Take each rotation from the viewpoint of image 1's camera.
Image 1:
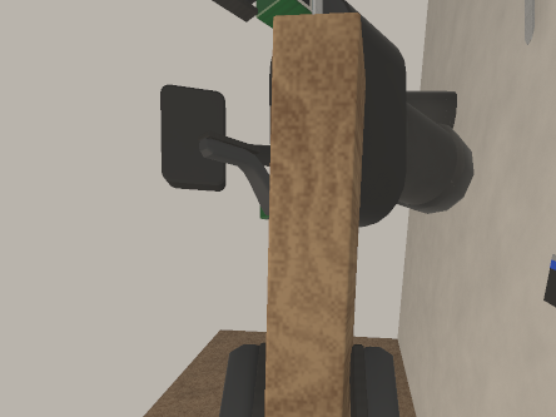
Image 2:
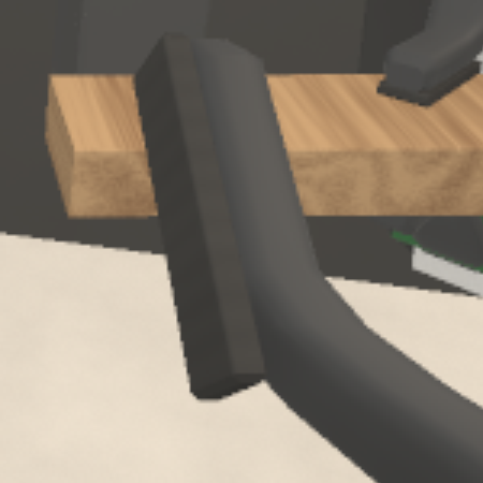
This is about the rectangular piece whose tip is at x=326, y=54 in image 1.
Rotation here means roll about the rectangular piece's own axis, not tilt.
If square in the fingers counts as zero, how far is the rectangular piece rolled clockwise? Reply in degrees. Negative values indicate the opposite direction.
-10.1
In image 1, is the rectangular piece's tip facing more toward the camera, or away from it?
away
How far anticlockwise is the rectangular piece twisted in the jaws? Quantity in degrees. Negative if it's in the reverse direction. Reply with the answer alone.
10.1
